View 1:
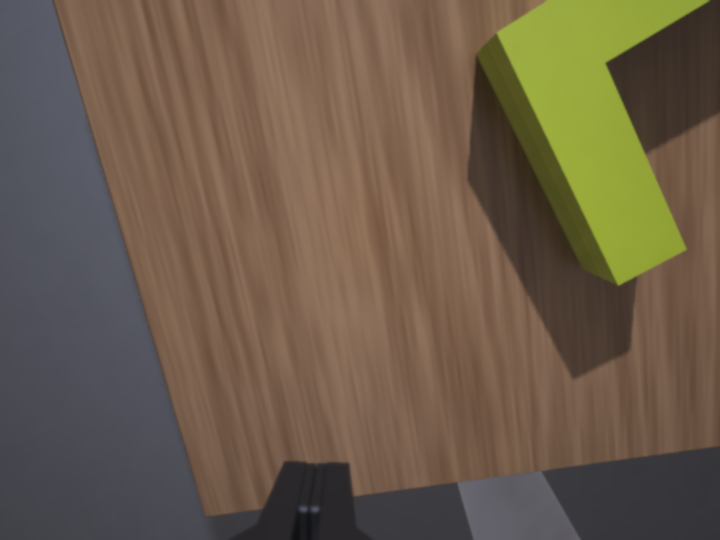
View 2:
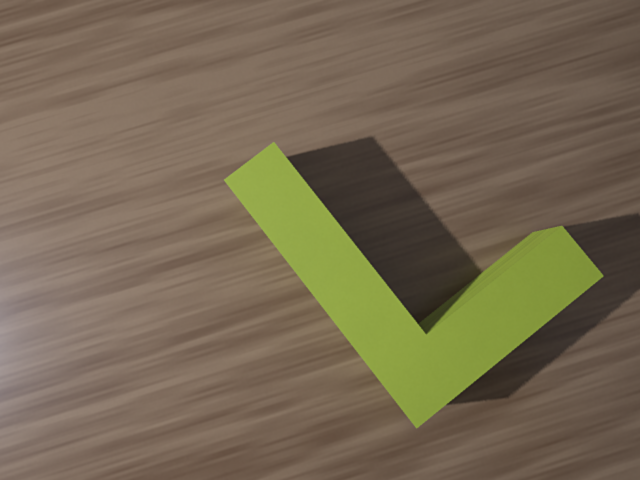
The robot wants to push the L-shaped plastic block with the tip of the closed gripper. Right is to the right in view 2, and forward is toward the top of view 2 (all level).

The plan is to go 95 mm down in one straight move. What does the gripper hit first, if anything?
Nothing
